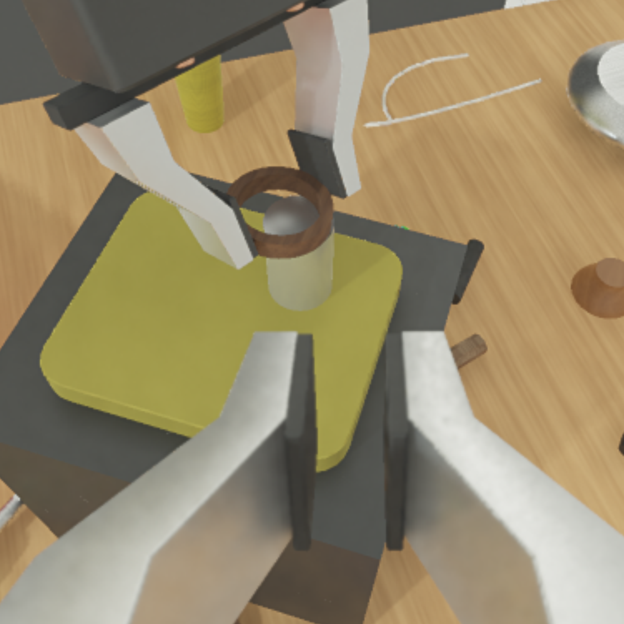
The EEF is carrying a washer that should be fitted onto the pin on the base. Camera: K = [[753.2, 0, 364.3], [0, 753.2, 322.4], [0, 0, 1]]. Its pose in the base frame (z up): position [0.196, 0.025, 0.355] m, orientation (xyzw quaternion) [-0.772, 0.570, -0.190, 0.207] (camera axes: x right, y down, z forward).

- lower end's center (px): (279, 219)
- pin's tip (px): (298, 222)
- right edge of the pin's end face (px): (334, 221)
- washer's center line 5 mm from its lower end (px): (279, 207)
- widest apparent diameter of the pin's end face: 71 px
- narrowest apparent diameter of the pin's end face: 55 px
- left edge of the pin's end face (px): (263, 223)
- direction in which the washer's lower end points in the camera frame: [-0.12, 0.58, 0.80]
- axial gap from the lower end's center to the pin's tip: 3.6 mm
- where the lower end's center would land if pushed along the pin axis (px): (279, 226)

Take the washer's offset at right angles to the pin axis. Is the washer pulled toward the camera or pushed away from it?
pulled

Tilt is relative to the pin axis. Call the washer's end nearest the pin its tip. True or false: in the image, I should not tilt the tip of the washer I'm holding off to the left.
True

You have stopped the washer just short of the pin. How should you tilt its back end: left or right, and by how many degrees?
Left, 4°

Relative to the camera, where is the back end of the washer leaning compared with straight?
Away from the camera

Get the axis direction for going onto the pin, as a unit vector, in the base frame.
[0.00, 0.00, -1.00]

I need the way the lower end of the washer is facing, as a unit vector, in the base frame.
[-0.07, 0.04, -1.00]

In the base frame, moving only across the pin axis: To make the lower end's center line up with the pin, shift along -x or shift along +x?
+x

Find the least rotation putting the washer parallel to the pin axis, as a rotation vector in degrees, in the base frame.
[-2, -4, 0]
